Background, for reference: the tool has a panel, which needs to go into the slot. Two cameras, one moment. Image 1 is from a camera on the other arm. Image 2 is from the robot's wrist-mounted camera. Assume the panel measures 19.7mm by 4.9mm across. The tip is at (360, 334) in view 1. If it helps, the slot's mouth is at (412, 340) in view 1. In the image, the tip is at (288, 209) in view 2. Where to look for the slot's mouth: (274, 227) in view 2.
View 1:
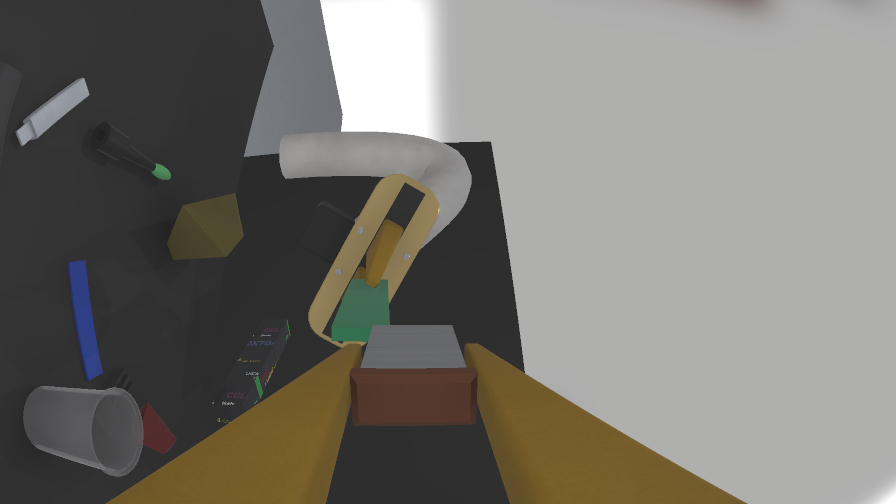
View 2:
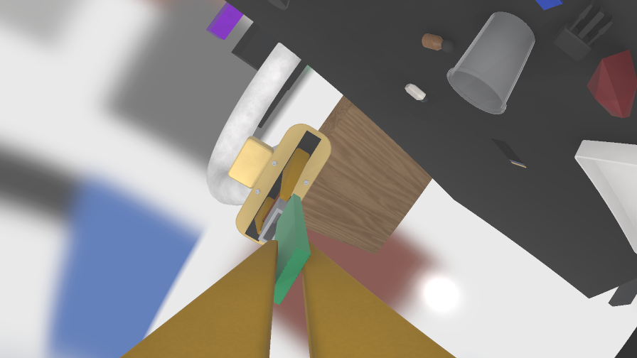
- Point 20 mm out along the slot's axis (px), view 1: (412, 323)
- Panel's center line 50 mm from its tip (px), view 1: (366, 301)
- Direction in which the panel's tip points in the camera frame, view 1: [0.14, 0.11, -0.98]
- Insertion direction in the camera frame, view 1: [0.08, 0.11, -0.99]
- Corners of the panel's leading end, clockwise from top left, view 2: (293, 193), (300, 197), (284, 225), (277, 221)
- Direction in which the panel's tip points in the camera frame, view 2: [-0.09, -0.12, 0.99]
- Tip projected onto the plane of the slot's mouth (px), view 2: (289, 205)
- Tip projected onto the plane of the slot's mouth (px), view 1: (357, 342)

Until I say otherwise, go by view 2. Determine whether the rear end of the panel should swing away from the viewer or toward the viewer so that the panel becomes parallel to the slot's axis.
Away

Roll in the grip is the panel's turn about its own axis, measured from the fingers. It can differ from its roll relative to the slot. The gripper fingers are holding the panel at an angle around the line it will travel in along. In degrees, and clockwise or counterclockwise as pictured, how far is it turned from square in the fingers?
28 degrees, clockwise

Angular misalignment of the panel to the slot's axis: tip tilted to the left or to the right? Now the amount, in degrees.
Left, 1 degree

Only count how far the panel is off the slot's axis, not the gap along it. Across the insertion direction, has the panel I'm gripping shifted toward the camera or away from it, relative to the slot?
It has shifted toward the camera.

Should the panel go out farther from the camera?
Yes
